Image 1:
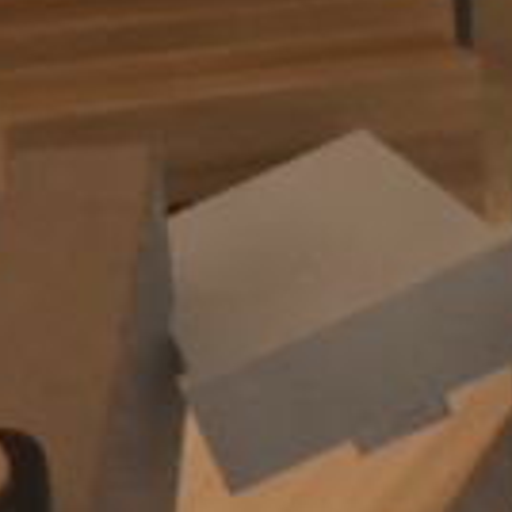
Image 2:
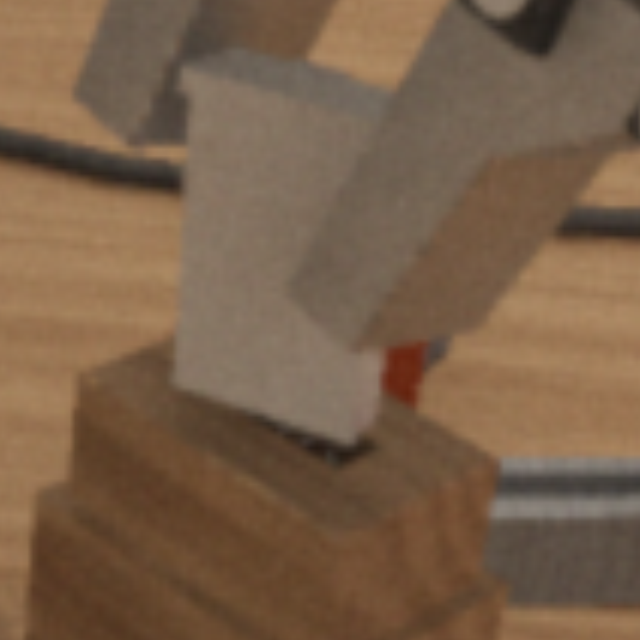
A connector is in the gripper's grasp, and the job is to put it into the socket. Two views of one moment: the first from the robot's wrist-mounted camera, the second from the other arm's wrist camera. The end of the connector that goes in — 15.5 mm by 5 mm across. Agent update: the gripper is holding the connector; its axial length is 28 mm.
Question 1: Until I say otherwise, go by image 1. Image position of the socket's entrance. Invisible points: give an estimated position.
(255, 238)
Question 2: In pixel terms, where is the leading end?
(258, 218)
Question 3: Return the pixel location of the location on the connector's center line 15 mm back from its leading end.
(315, 287)
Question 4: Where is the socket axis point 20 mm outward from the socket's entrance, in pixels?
(337, 357)
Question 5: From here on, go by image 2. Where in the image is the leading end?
(274, 402)
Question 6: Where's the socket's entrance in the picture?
(286, 413)
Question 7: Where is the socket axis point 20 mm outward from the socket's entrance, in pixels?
(315, 185)
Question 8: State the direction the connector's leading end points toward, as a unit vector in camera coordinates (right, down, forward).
[-0.02, 0.81, 0.59]
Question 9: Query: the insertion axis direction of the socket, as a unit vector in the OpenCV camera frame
[-0.06, 0.83, 0.55]
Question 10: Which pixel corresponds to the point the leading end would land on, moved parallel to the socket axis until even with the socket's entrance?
(271, 420)
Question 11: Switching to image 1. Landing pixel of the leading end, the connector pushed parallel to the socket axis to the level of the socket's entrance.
(253, 210)
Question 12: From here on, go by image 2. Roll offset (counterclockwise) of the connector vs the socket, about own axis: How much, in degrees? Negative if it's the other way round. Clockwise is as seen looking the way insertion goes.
+18
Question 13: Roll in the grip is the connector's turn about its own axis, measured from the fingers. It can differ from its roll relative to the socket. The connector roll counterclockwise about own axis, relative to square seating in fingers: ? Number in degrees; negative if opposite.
+20
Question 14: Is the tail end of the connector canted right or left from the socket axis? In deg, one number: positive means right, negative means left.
-2
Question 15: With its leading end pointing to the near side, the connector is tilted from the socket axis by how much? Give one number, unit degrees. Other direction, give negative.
-3
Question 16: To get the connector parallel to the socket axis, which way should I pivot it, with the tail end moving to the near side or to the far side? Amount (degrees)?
3° to the far side
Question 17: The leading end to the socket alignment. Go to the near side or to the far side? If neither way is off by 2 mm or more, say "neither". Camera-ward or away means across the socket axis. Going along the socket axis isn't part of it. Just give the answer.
neither
